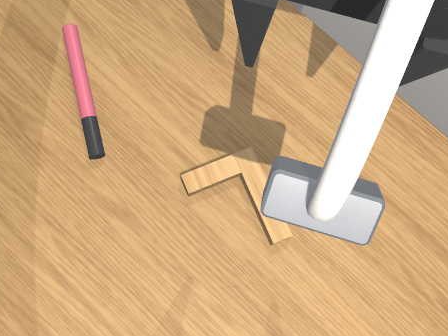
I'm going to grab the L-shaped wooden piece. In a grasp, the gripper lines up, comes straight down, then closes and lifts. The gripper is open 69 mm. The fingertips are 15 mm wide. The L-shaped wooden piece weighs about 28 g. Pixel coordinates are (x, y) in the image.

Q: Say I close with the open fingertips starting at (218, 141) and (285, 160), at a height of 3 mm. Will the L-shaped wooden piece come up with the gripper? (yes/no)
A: no
